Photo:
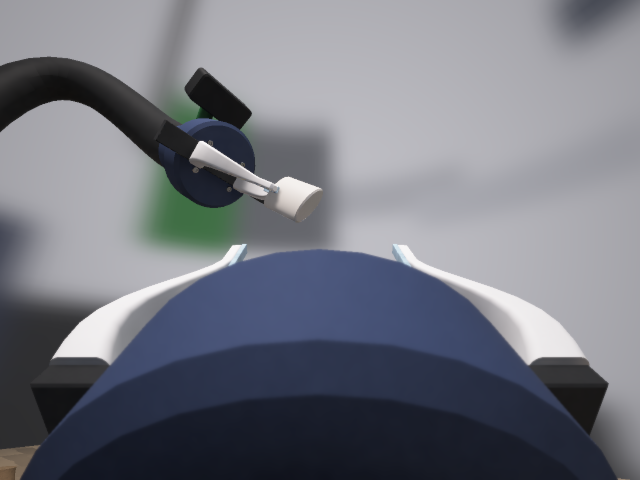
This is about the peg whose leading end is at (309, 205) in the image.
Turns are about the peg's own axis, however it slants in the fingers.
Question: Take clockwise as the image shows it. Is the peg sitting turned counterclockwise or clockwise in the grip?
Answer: clockwise
